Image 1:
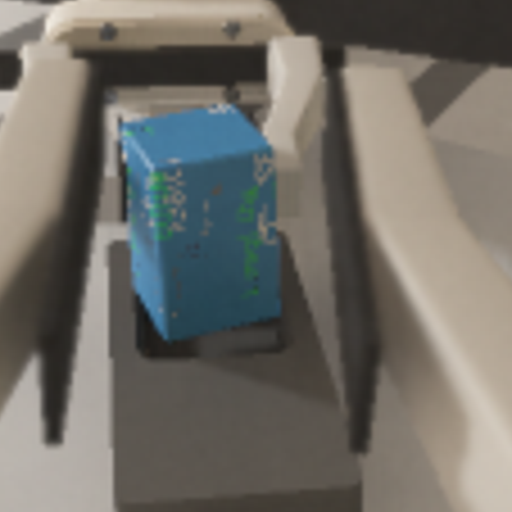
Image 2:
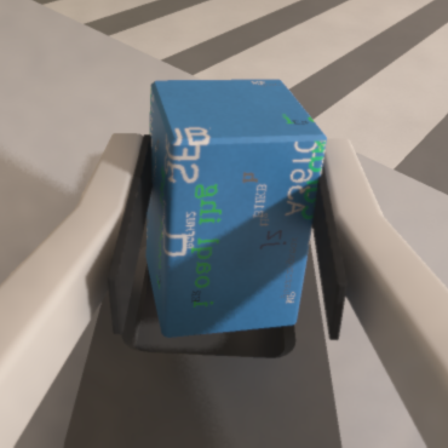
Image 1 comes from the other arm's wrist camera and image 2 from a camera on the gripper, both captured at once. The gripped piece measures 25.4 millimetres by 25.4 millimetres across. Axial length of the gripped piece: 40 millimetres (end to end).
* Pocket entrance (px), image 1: [211, 316]
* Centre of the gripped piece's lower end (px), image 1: [205, 301]
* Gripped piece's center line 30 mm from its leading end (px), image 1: [197, 176]
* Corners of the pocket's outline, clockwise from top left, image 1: [141, 287], [269, 279], [287, 347], [146, 357]
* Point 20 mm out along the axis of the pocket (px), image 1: [208, 232]
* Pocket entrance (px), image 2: [211, 294]
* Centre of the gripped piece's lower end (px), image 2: [217, 289]
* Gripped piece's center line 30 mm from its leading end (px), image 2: [229, 155]
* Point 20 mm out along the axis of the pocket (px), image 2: [215, 212]
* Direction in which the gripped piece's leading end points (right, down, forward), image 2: [-0.08, 0.88, 0.46]
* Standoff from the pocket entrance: 2.8 mm
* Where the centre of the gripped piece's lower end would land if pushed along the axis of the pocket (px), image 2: [216, 299]
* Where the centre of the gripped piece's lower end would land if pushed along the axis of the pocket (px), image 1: [205, 312]
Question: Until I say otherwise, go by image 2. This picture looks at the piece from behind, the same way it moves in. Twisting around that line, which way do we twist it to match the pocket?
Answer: Clockwise.
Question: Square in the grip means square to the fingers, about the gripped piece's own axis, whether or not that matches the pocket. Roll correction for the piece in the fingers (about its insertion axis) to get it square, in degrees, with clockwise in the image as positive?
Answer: 14°
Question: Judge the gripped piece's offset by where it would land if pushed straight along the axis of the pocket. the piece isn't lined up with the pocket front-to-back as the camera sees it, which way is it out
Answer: forward, toward the camera
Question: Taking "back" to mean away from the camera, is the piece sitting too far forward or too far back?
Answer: too far forward
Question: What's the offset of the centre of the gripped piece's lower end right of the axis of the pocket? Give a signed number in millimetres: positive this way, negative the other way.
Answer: 1.1
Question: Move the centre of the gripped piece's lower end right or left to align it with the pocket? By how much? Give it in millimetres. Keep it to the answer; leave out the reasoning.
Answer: Left, 1.1 mm
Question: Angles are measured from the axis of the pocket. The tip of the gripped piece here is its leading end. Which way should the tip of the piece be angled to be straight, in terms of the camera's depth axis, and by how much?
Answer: Away from the camera, 2°
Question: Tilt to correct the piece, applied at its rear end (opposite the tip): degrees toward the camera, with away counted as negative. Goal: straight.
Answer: 2°
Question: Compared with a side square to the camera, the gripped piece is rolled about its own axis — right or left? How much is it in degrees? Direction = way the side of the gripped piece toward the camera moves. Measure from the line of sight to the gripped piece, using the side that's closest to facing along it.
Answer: Right, 16°
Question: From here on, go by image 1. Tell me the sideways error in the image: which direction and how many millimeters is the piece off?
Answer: Left, 1.2 mm
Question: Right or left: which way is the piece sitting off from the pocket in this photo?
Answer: left
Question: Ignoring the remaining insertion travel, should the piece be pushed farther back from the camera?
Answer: No.
